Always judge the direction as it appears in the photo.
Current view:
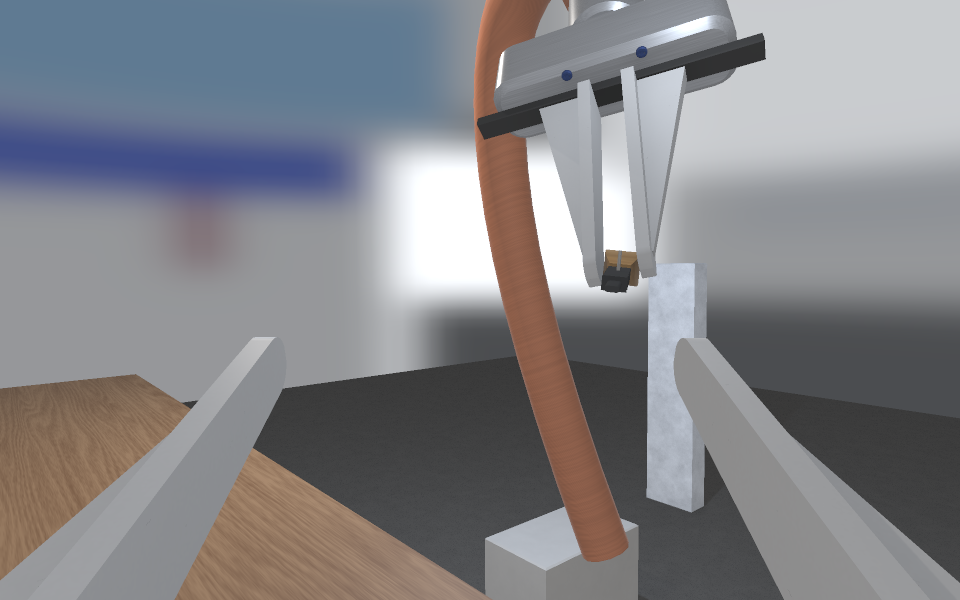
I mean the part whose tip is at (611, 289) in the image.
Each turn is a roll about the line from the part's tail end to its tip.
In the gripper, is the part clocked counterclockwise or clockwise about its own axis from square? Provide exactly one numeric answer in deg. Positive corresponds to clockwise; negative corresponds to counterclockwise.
+17

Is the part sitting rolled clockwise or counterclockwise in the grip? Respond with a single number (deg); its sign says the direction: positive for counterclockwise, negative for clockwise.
-17

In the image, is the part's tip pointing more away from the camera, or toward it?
Toward
